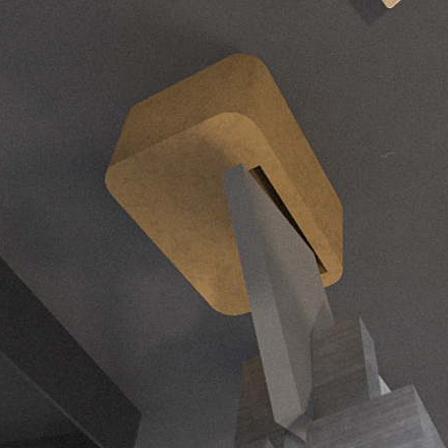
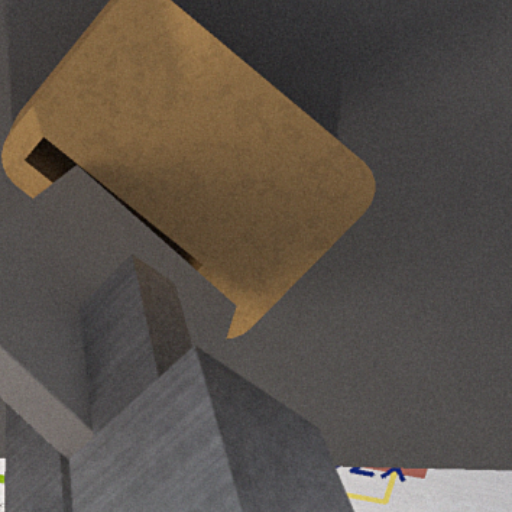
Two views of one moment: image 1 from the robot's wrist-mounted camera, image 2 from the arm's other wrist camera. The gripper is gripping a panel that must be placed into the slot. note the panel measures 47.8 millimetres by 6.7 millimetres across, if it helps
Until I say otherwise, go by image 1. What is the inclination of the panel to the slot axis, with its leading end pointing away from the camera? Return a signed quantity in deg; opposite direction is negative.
-5
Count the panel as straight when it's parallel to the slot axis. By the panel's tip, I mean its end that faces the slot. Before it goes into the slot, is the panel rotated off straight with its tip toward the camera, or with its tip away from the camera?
It's rotated with its tip toward the camera.
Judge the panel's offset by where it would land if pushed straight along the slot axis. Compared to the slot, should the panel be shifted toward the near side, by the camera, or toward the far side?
Toward the far side, 7.8 mm.
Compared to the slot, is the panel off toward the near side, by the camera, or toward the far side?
Toward the near side, 7.8 mm.
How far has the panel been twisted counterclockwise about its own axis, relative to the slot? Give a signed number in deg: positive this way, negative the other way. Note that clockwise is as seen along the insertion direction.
0
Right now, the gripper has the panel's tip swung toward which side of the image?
Left
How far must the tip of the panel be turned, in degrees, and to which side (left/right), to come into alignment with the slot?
15 degrees, right
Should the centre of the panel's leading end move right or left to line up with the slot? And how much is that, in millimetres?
right, 5.1 mm
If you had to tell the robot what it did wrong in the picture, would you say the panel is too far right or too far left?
I'd say it's too far left.
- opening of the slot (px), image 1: [287, 226]
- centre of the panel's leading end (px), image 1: [272, 217]
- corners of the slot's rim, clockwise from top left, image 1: [239, 174], [259, 165], [327, 271], [309, 278]
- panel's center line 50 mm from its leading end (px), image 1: [306, 347]
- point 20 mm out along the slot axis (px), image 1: [283, 269]
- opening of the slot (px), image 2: [114, 212]
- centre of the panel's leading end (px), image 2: [146, 244]
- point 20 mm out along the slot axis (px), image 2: [117, 237]
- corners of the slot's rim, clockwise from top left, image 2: [43, 136], [203, 264], [182, 286], [24, 160]
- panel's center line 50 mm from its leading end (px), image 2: [88, 326]
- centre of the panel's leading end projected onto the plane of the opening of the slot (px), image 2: [144, 237]
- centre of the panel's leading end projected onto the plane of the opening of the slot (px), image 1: [273, 205]
